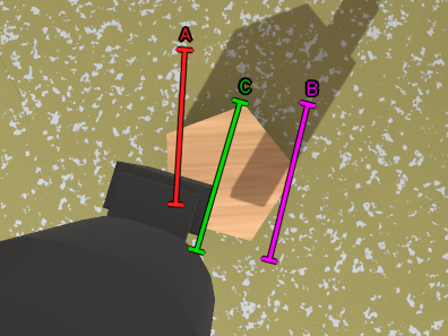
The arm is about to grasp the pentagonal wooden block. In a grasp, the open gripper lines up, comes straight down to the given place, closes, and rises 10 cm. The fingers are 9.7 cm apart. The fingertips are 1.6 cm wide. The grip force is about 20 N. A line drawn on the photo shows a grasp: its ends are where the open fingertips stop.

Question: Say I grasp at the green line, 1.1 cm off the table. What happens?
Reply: It's held firmly, and lifts cleanly.
